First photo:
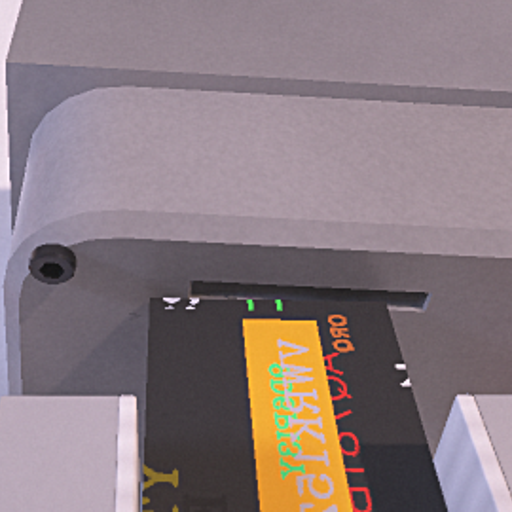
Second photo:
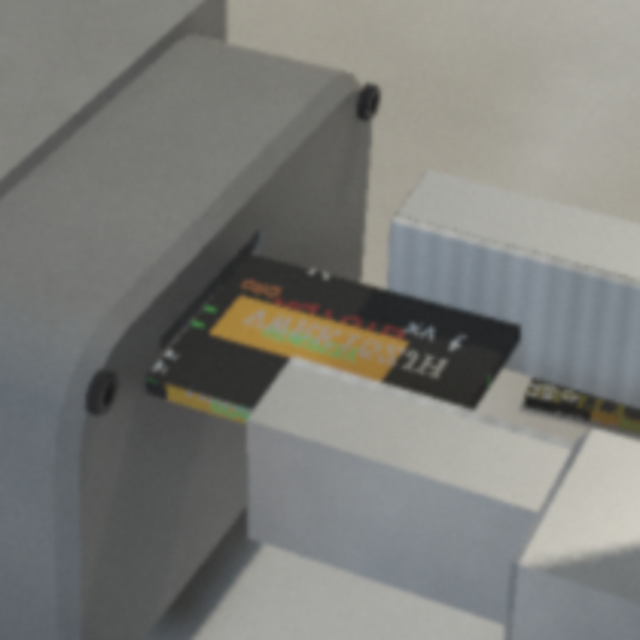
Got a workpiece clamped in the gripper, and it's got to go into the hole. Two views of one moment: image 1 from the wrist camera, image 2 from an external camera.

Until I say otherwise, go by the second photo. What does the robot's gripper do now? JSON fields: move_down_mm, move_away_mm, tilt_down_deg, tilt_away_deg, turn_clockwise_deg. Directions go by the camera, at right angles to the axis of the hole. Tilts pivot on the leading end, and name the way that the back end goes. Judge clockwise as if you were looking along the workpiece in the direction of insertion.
{"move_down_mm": -3.5, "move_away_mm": 2.8, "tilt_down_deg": 1, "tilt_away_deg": 3, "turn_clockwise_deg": 5}
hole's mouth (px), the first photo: (309, 296)
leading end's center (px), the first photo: (266, 305)
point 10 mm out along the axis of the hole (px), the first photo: (328, 384)
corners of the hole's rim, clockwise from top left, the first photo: (192, 282), (429, 294), (423, 310), (190, 298)
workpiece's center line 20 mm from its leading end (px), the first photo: (291, 501)
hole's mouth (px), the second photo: (212, 291)
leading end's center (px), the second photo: (198, 320)
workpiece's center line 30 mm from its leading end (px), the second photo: (459, 394)
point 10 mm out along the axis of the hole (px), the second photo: (296, 316)
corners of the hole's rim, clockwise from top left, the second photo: (260, 229), (260, 247), (161, 357), (161, 338)
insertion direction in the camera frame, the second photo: [-0.88, -0.26, 0.41]
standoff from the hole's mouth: 1 mm
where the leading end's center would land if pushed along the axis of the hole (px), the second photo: (194, 319)
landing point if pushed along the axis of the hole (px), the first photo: (265, 301)
